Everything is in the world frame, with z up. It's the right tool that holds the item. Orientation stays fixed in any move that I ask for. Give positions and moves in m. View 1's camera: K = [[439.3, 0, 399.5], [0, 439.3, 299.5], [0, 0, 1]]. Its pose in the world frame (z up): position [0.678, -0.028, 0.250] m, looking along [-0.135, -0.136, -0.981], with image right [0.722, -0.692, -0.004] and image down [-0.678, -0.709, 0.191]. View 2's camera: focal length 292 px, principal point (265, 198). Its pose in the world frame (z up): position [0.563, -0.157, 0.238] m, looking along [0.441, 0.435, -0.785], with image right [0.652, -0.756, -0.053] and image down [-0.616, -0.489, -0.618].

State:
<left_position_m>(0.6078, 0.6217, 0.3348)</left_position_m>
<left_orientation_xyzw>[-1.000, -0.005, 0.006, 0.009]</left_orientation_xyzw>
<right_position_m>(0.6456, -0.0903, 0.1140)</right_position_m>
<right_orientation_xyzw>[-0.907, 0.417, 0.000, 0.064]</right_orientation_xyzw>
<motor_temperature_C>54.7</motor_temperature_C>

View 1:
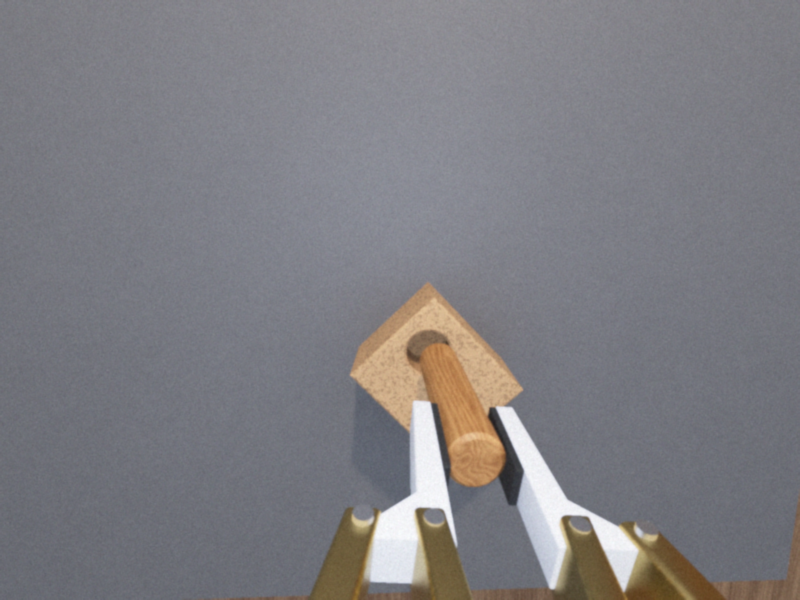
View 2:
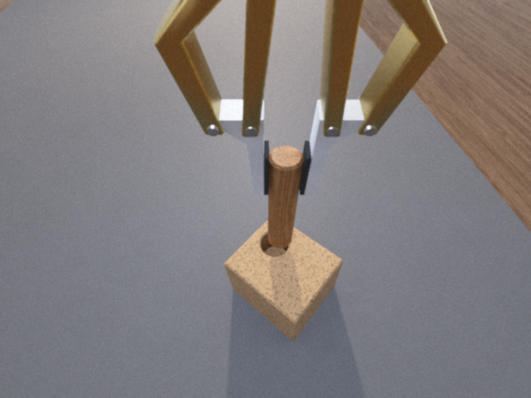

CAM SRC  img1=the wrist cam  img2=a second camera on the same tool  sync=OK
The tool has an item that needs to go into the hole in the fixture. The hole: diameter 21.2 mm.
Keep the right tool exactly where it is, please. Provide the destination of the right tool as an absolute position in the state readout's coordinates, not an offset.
(0.6456, -0.0903, 0.1140)
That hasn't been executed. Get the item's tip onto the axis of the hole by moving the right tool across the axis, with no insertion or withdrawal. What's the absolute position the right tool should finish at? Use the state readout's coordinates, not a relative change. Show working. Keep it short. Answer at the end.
Now at (0.6456, -0.0903, 0.1140)
Move by (-0.0022, 0.0033, 0.0000)
x: 0.6456 - 0.0022 = 0.6434
y: -0.0903 + 0.0033 = -0.0870
z: 0.1140 + 0.0000 = 0.1140
Answer: (0.6434, -0.0870, 0.1140)
